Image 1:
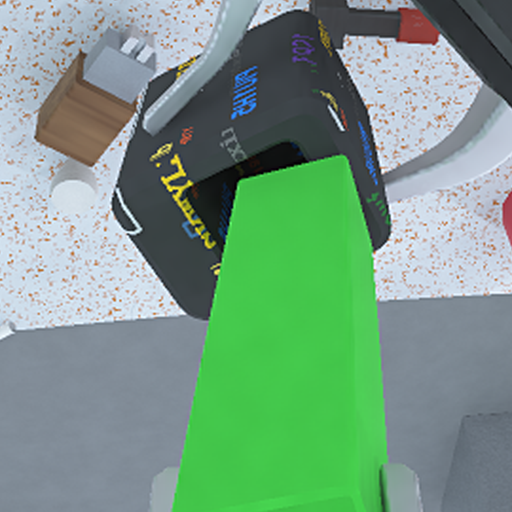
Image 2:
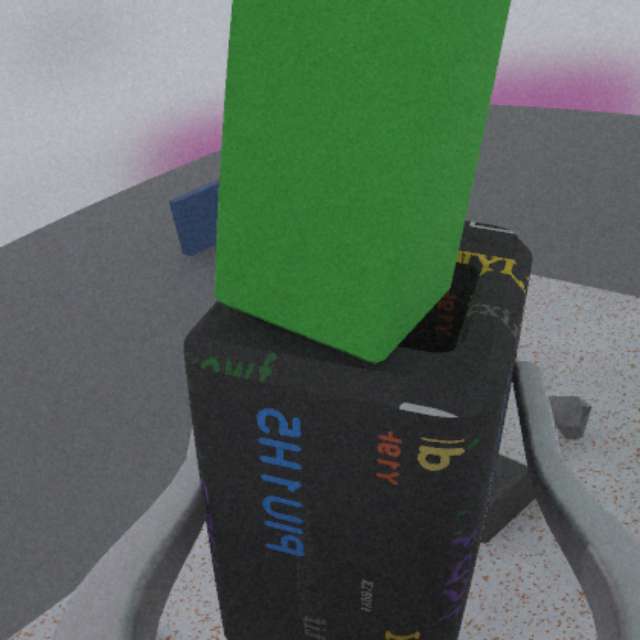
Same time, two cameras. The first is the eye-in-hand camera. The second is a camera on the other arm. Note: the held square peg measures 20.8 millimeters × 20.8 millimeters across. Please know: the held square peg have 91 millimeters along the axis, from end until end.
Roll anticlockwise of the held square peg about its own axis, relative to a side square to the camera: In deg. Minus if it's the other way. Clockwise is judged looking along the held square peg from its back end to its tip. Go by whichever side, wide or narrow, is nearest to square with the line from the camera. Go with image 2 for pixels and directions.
-24.6
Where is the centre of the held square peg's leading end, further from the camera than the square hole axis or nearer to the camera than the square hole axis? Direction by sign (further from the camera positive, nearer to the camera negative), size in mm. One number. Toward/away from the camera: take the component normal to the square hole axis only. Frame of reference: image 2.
-6.2
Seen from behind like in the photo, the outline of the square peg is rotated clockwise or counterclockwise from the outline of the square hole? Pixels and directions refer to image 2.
clockwise
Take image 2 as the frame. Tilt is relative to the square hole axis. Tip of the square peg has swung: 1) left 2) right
1
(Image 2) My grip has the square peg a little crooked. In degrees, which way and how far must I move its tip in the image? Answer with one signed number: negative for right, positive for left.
-5.5°
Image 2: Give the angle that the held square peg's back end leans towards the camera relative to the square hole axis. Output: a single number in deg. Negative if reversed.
0.9
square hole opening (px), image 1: [265, 215]
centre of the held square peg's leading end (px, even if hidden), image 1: [306, 214]
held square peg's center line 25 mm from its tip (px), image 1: [302, 278]
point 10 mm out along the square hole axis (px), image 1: [265, 242]
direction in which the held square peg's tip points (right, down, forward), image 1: [0.05, -0.64, 0.77]
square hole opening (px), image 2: [374, 284]
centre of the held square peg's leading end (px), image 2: [336, 295]
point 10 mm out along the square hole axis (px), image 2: [378, 209]
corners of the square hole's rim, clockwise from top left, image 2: [314, 233], [483, 259], [452, 351], [247, 314]
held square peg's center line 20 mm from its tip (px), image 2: [359, 130]
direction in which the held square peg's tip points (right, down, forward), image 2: [-0.14, 0.80, 0.59]
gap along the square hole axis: 1.6 mm
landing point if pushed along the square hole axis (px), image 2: [336, 308]
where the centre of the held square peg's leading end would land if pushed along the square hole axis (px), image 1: [306, 210]
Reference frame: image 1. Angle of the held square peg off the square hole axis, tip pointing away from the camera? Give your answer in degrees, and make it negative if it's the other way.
4.7
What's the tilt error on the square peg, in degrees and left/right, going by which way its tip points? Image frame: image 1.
2.9° right
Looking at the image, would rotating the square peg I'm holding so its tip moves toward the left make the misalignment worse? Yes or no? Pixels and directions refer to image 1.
No
